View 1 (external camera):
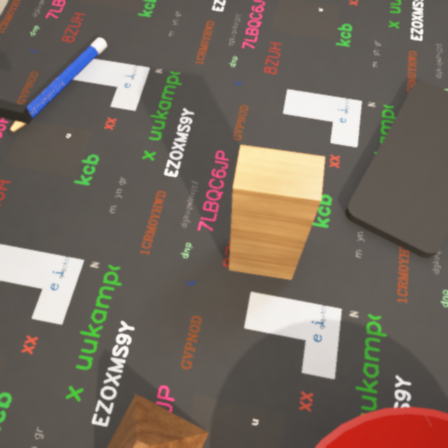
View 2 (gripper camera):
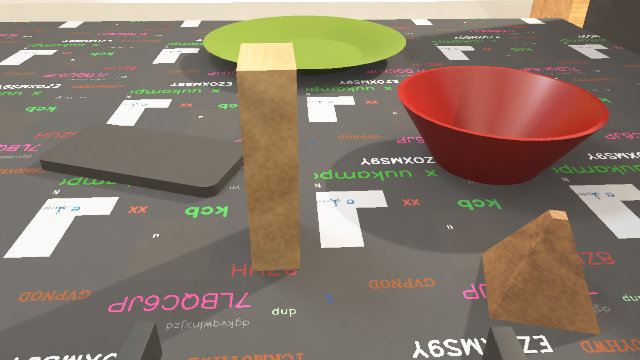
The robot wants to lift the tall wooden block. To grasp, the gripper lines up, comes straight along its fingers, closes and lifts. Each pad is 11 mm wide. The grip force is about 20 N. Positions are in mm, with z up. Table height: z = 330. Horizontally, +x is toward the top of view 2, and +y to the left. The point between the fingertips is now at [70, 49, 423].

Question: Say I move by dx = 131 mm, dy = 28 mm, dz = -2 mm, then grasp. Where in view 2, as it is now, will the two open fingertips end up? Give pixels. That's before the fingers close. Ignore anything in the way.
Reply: [178, 118] and [342, 120]

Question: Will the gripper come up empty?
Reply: Yes
